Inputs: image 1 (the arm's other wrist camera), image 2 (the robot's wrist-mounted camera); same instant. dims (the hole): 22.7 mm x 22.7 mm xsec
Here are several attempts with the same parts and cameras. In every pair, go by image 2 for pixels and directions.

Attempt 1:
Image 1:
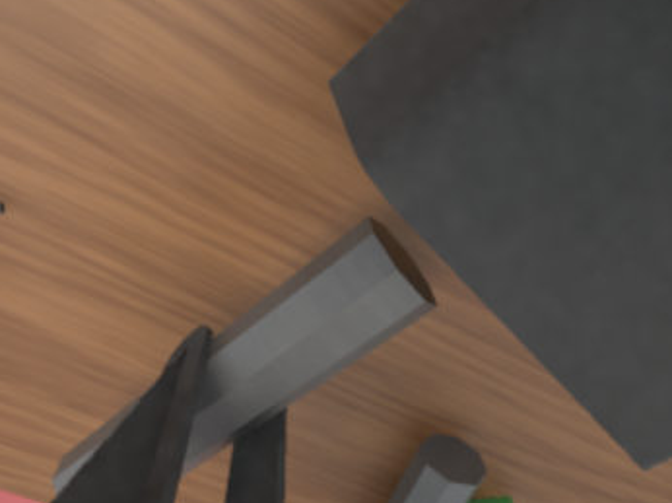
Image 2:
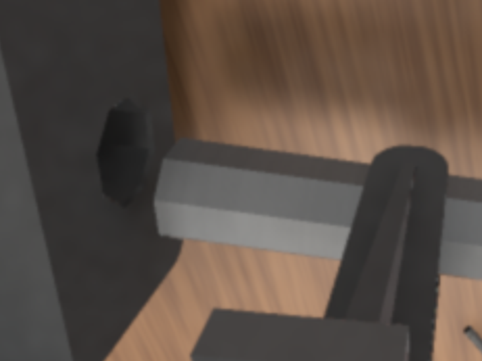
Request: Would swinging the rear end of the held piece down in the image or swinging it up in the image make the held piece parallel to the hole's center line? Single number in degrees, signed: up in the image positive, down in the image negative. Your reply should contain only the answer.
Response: 2
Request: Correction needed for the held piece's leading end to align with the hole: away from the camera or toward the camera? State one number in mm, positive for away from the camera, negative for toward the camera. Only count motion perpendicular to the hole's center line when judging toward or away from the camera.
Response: -3.6
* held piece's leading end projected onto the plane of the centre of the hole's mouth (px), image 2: (131, 183)

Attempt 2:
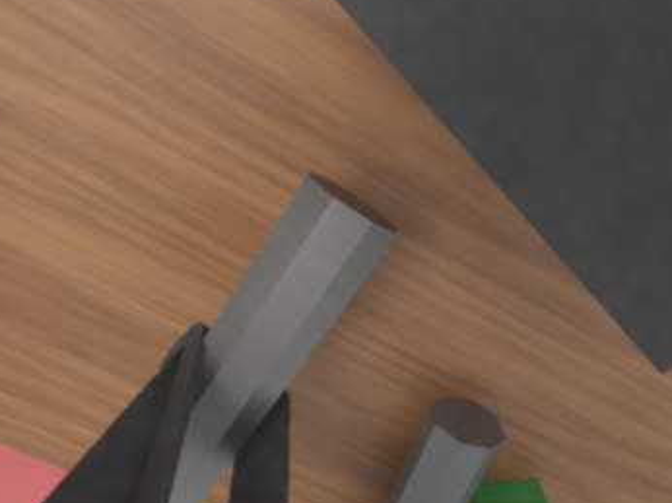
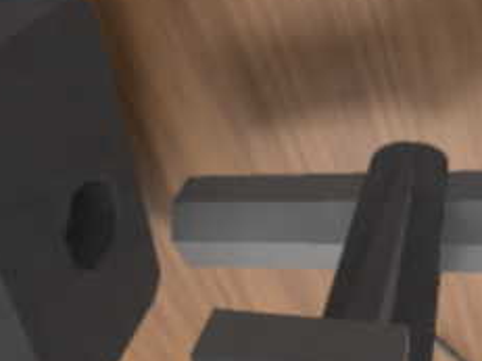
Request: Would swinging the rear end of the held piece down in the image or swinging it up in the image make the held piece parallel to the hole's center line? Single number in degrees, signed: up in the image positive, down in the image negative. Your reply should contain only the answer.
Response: -3
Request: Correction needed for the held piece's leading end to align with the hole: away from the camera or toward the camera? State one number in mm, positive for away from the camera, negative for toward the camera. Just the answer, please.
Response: -3.9
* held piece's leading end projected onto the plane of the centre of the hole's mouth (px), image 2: (105, 213)

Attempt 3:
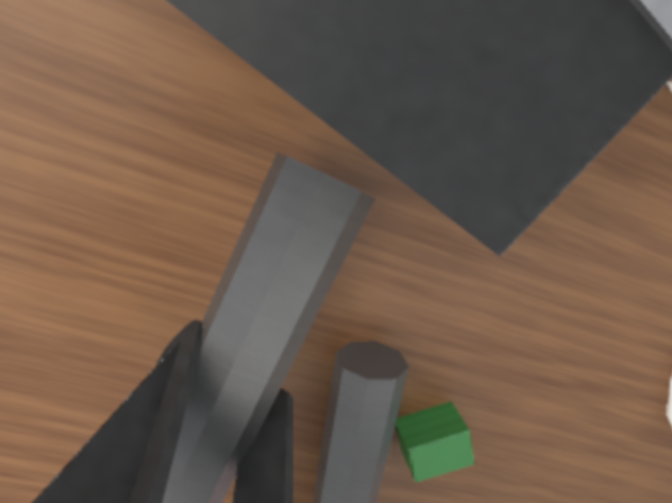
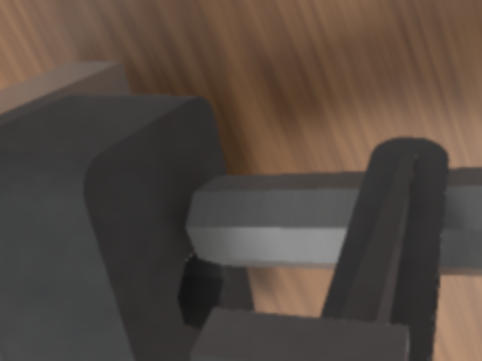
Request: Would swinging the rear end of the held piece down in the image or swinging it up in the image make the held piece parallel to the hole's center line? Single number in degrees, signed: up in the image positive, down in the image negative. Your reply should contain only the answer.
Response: -1
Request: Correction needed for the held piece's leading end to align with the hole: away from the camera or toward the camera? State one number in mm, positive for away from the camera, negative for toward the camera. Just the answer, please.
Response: 13.2
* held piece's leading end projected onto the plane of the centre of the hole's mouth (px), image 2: (186, 218)

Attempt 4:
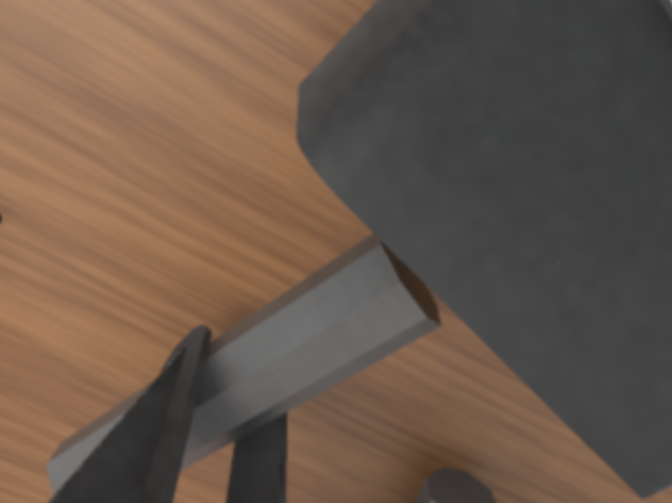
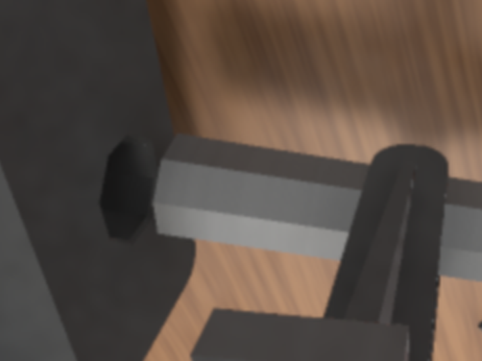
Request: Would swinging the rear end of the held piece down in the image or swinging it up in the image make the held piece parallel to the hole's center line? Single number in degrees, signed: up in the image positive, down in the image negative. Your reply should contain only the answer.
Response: 4
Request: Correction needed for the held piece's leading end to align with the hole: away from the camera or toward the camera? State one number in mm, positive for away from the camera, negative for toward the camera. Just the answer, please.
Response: -2.2
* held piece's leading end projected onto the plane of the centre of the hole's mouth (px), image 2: (137, 181)

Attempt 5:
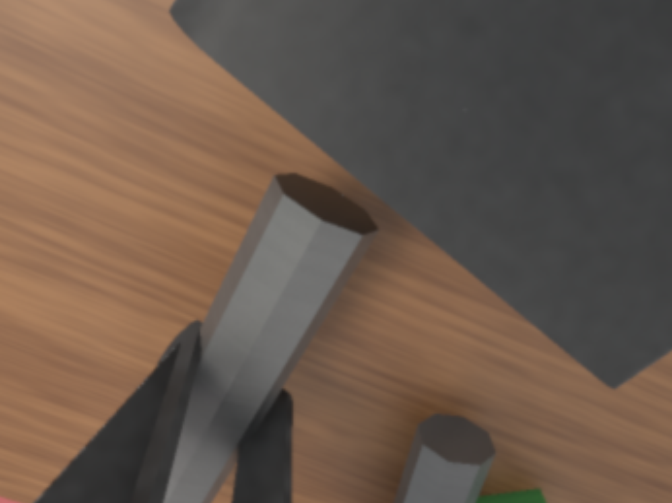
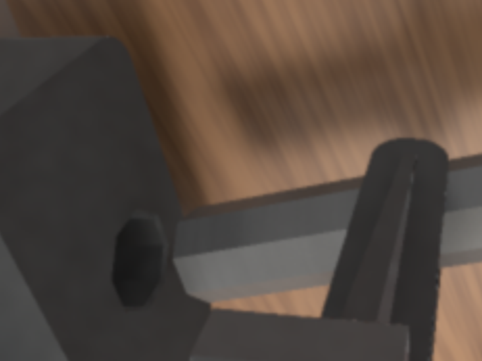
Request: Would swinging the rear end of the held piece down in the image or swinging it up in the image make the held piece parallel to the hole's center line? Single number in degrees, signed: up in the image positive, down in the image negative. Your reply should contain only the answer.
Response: -9
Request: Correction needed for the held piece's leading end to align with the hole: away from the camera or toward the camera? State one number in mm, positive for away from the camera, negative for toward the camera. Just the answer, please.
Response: -3.1
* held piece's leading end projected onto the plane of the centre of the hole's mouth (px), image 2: (149, 253)
